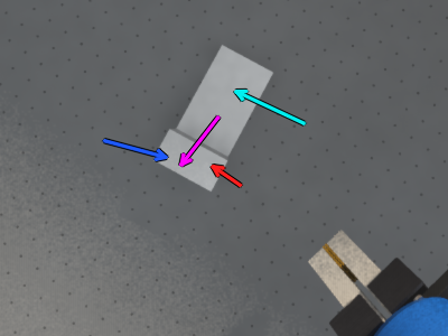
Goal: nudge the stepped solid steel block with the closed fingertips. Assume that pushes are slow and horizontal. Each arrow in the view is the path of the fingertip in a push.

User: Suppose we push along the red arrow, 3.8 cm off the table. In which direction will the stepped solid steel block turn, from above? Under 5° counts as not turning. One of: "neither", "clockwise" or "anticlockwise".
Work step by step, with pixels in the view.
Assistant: The push goes from (240, 185) to (213, 166).
In the view, it goes mostly left.
The center of mass is at (206, 133).
The push's line passes below the center of mass.
Pushing left, below the center of mass, turns it clockwise.
Answer: clockwise
